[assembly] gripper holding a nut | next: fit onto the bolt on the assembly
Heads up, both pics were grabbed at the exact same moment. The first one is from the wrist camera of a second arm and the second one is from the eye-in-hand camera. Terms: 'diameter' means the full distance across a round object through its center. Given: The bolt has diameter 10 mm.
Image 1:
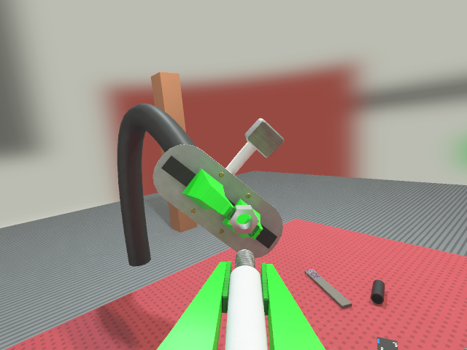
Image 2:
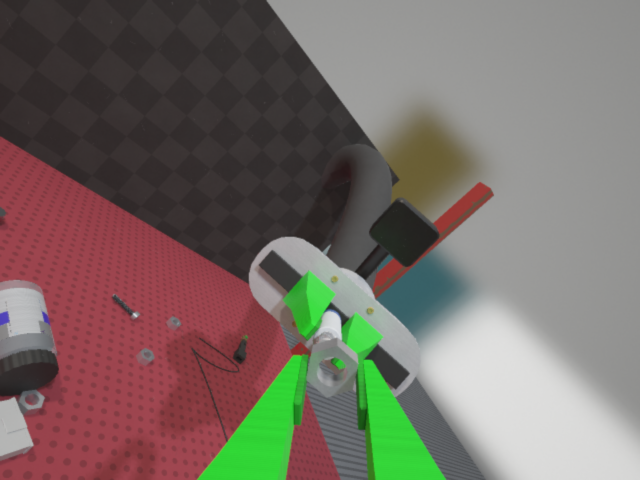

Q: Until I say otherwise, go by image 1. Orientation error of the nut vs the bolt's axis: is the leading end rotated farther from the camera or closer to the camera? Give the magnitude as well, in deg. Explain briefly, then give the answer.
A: Leading end at [244, 221]
10 mm back along its center line: [242, 216]
If it were straight, that would be at [244, 214]
The difference has a component of 1.3 px farther from the camera
At about 1.39 px/mm, that's 1.3 / 1.39 = 0.9 mm
Its back end leans asin(0.9 / 10) = 5° that way, so its leading end points closer to the camera
Answer: Closer, 5°
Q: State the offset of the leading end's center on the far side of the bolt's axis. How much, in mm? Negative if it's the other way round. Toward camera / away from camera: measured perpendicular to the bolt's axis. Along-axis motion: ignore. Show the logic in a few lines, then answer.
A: Image 1: leading end at [244, 221], bolt at [244, 257]
Image 2: leading end at [332, 361], bolt at [326, 349]
Let g be the gap along the axis, d the offset away from image 1's camera, and s the offset to the right in image 1
s ≈ 0.1 mm
In image 1 it looks 21.3 mm out along the axis: 0.56 g - 0.83 d = 21.3
In image 2 it looks 3.8 mm out along the axis: 0.24 g + 0.78 d - 0.58 s = 3.8
Solving: g = 31.2 mm, d = -4.6 mm
Answer: -4.6
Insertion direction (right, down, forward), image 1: [-0.04, 0.31, -0.95]
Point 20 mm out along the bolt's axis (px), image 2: [324, 362]
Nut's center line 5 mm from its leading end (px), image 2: [332, 367]
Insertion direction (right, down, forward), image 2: [0.05, 0.03, 1.00]
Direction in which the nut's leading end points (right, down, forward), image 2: [0.06, -0.10, 0.99]
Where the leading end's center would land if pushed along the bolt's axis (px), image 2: [333, 341]
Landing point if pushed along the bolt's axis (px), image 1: [244, 249]
